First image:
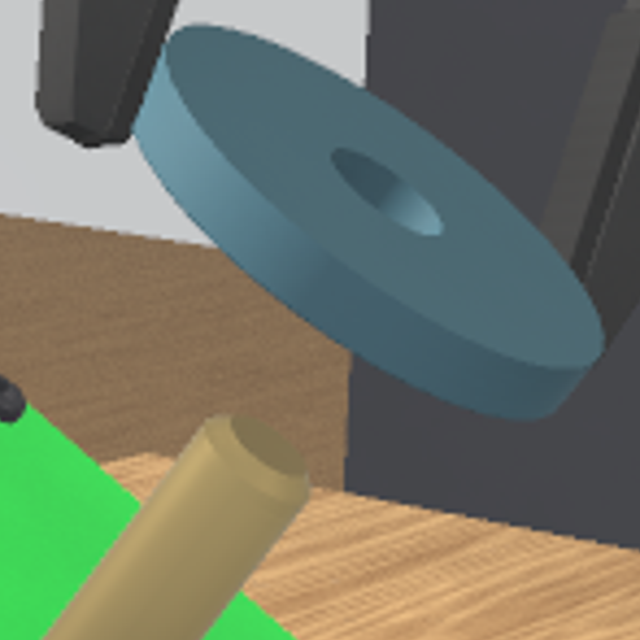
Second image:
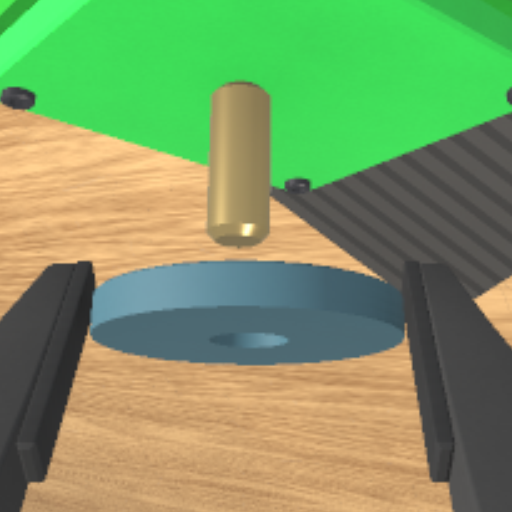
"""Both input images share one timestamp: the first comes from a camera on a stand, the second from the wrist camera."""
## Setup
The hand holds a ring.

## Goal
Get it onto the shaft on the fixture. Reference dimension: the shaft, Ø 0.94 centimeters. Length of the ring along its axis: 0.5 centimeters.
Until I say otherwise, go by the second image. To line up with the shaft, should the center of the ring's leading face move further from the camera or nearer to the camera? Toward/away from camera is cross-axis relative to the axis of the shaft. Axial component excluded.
further
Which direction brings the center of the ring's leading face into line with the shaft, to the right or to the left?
left
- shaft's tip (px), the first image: [268, 446]
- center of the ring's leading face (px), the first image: [347, 244]
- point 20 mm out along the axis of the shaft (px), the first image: [430, 233]
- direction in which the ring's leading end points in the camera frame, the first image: [-0.56, 0.76, 0.32]
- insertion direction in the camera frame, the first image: [-0.56, 0.76, 0.32]
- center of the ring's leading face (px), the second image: [249, 301]
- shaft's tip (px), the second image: [237, 241]
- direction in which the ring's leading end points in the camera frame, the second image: [0.00, -0.94, 0.34]
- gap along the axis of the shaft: 11.8 mm
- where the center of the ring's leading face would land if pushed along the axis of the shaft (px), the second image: [250, 214]
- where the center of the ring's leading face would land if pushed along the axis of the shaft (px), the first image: [256, 365]
